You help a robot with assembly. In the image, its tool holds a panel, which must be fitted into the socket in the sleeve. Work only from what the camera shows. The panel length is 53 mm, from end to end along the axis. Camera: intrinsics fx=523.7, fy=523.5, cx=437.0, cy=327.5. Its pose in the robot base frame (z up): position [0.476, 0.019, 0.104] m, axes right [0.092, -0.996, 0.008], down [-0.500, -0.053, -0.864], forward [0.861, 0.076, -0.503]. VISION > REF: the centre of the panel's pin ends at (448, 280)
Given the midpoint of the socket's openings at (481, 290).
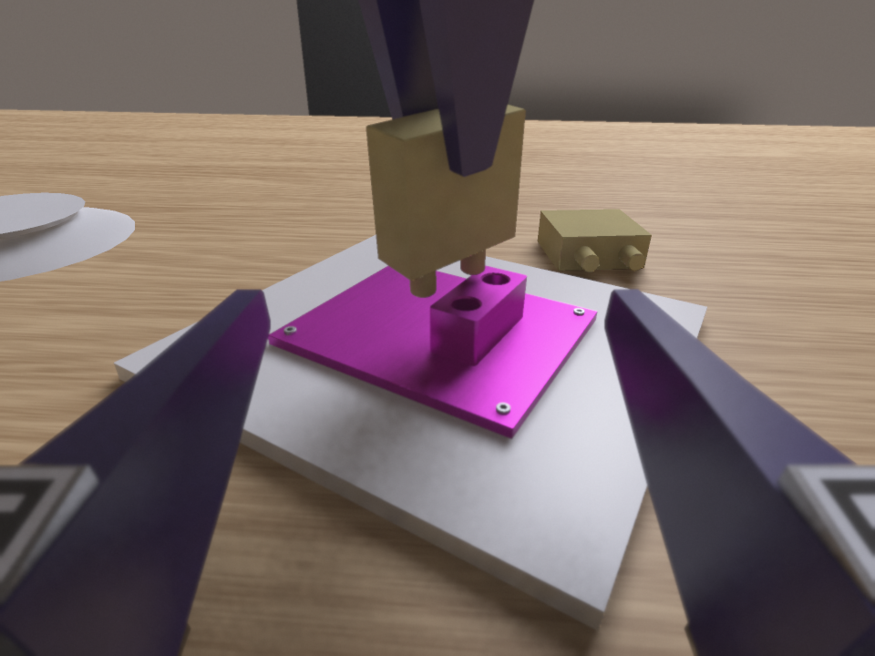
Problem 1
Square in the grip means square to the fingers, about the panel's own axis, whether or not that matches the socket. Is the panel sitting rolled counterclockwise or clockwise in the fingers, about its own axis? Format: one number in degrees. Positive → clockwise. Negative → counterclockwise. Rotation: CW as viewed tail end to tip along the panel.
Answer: 0.0

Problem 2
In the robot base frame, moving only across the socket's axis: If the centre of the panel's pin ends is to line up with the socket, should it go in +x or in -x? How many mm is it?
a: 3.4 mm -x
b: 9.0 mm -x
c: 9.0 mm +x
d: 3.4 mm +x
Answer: a

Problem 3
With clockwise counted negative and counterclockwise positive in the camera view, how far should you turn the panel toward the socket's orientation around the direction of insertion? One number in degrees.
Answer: +19.9°

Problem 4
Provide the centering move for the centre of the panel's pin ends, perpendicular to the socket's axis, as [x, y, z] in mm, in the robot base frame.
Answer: [-3.4, -11.2, 0.0]

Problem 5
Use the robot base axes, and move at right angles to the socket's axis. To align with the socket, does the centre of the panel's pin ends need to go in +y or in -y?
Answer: -y

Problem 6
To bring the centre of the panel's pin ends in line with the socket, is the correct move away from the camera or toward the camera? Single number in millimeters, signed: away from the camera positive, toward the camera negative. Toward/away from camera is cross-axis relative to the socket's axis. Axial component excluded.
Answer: -3.7

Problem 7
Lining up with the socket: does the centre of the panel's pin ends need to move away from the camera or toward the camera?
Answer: toward

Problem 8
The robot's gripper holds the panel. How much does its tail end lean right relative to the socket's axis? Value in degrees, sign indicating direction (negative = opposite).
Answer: -0.8

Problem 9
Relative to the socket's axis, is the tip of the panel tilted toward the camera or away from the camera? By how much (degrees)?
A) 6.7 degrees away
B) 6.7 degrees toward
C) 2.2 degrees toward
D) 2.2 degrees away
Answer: A

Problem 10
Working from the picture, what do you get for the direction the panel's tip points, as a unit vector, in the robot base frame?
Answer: [0.12, -0.01, -0.99]

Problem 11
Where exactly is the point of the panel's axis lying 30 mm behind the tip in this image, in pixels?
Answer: (448, 196)

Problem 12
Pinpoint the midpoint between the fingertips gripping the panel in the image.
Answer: (444, 161)

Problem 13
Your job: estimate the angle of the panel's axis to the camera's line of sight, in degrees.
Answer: 58.3 degrees

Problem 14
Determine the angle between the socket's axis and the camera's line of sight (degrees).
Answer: 64.0 degrees

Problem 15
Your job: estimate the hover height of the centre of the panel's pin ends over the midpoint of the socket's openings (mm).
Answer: 1.6 mm

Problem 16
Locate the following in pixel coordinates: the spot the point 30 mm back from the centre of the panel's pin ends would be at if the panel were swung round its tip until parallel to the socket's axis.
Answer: (450, 192)

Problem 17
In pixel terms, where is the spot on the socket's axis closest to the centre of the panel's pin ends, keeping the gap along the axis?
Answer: (481, 286)
